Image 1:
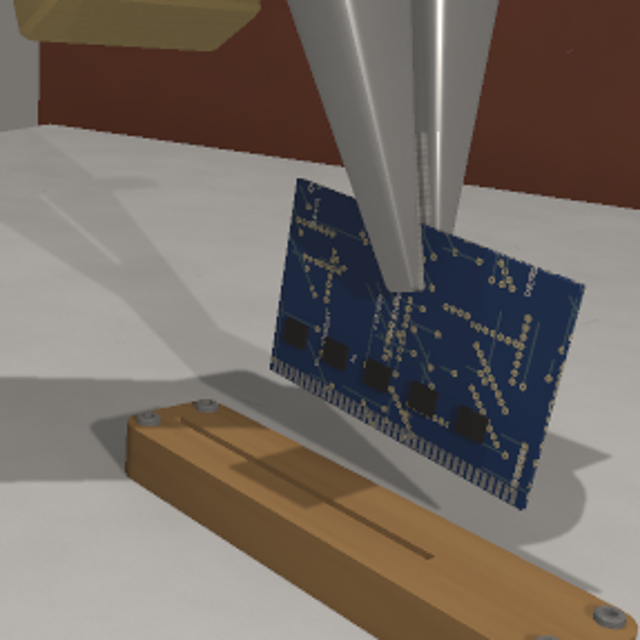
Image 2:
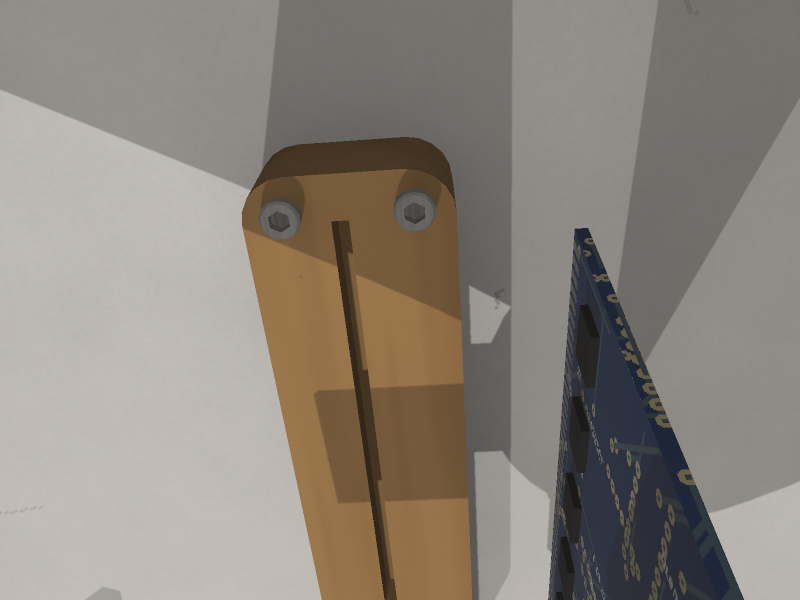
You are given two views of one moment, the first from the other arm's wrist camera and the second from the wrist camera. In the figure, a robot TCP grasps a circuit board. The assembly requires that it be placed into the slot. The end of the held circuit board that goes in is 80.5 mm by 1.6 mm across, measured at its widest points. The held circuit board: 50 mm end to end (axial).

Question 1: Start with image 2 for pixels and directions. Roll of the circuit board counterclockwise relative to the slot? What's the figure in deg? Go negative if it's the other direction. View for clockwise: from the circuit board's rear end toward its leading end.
0
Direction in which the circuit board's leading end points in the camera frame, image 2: [0.02, -0.57, 0.82]
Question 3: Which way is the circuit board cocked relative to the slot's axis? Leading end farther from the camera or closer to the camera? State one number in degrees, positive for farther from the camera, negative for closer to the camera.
-4
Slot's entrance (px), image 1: (289, 479)
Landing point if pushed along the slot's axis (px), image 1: (382, 450)
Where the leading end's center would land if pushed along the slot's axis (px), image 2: (558, 436)
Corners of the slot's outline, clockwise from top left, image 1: (175, 419), (183, 418), (431, 554), (423, 557)
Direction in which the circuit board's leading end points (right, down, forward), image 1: [-0.12, 0.89, 0.44]
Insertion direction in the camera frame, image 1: [-0.08, 0.92, 0.39]
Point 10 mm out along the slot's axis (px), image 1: (294, 437)
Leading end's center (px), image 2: (563, 456)
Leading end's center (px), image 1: (384, 432)
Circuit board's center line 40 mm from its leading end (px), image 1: (417, 268)
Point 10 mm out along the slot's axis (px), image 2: (366, 494)
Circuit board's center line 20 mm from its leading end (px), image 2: (589, 572)
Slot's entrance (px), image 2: (370, 448)
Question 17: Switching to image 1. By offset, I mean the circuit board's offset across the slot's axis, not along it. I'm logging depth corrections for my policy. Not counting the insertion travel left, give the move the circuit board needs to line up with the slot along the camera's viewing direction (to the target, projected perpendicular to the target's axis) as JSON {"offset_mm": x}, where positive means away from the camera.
{"offset_mm": -23.0}
